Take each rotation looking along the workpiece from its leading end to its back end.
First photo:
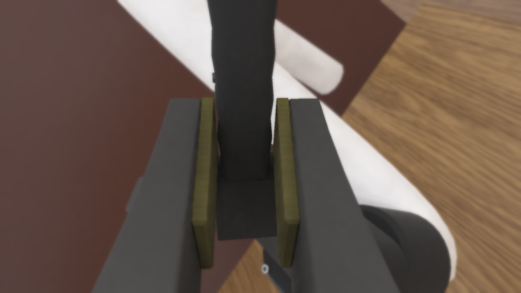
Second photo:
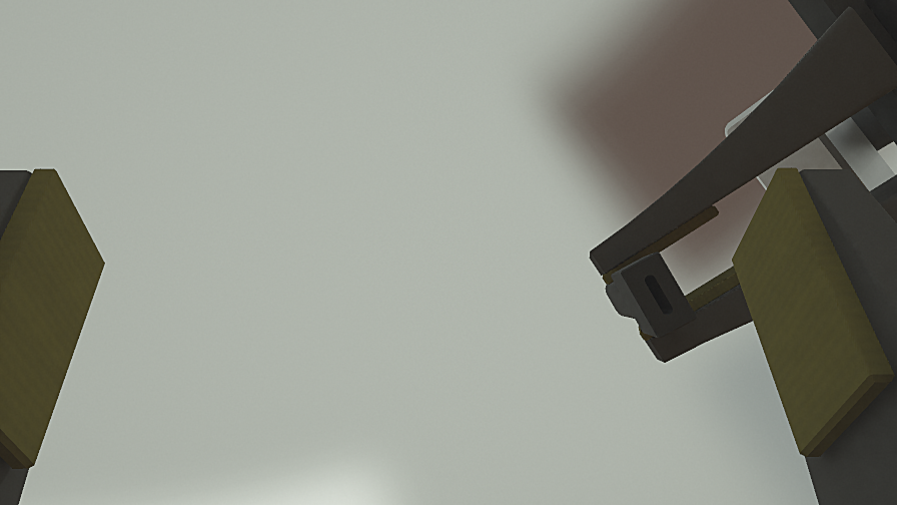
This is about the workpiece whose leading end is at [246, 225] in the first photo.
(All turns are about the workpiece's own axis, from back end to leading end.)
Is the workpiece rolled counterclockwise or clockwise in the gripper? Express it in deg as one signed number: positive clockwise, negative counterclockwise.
+4
